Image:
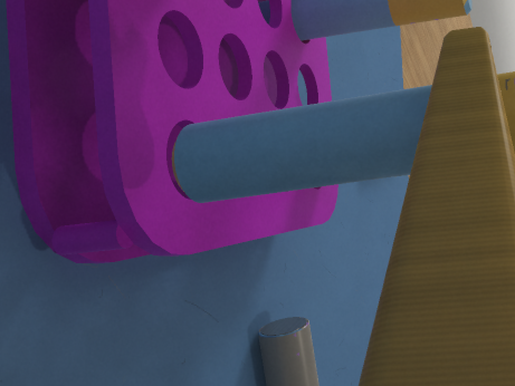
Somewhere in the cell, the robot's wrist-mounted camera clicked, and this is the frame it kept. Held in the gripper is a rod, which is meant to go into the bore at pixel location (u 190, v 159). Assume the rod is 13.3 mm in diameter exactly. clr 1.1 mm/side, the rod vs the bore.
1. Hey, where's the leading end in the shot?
(190, 164)

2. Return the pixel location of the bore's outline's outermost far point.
(211, 157)

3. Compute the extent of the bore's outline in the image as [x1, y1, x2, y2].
[166, 120, 211, 199]

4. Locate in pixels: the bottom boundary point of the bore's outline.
(195, 199)

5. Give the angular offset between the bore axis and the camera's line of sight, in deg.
59 degrees

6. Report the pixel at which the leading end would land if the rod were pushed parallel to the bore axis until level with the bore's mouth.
(138, 170)

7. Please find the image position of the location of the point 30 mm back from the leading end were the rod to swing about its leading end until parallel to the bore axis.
(362, 143)

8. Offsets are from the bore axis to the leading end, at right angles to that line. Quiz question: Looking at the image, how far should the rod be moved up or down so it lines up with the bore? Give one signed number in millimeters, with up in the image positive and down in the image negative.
+0.8 mm

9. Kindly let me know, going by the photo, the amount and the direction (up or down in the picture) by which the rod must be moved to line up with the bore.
Up, 0.8 mm

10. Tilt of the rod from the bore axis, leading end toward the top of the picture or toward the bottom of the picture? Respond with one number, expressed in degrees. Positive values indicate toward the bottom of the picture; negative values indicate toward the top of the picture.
+1

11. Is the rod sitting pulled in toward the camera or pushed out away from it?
Pulled in toward the camera, 16.3 mm.

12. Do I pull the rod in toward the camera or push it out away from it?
Push it out away from the camera, 16.3 mm.

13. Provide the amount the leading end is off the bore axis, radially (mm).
16.3 mm
